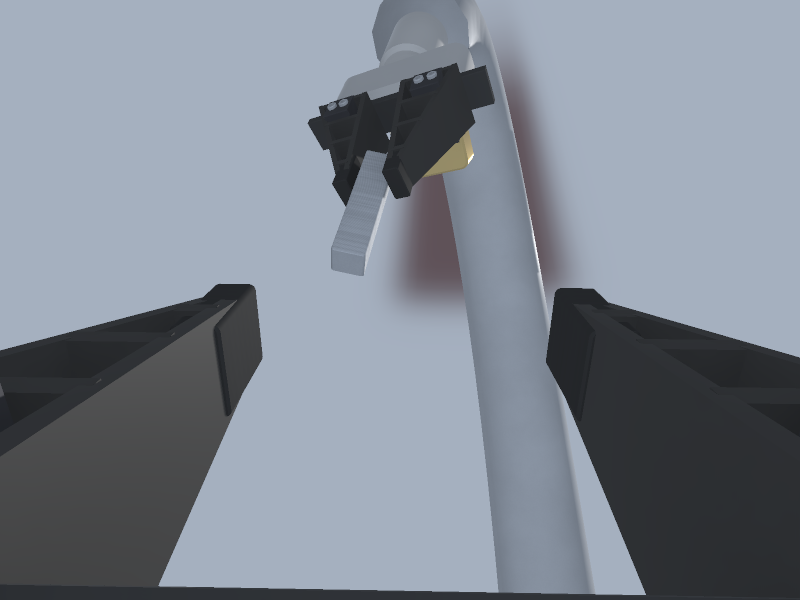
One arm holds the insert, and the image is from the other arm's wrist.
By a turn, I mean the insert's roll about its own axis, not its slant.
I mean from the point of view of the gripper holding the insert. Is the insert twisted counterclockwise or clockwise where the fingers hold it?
Counterclockwise
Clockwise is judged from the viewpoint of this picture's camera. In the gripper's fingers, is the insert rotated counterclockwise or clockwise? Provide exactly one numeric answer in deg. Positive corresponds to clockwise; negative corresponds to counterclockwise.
29
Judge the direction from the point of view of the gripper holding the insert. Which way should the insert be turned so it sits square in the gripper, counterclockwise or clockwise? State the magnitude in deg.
Clockwise, 29°
